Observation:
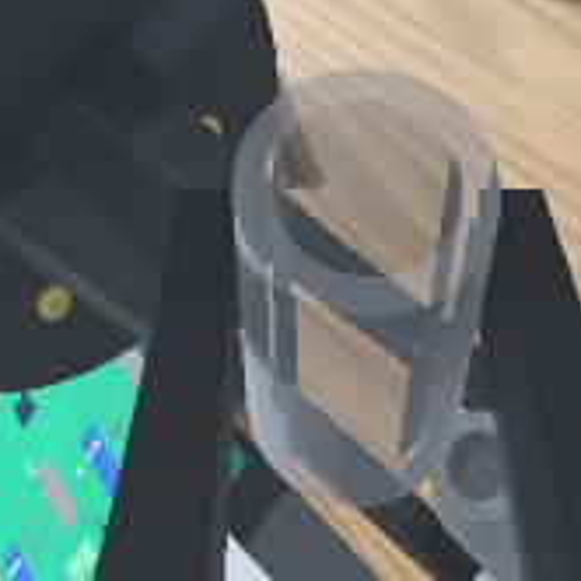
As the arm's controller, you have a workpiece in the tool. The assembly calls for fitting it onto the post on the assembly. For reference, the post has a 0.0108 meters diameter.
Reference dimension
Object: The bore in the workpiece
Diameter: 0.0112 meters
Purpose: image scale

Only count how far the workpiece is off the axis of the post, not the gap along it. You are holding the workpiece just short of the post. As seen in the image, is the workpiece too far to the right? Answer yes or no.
No
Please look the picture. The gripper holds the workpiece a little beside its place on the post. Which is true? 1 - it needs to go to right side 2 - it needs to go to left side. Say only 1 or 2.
1
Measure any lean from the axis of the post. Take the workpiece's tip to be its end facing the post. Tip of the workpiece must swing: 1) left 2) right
2
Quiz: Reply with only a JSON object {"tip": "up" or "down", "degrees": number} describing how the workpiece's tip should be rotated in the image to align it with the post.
{"tip": "up", "degrees": 2}
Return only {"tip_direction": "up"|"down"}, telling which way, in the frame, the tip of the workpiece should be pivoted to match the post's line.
{"tip_direction": "up"}
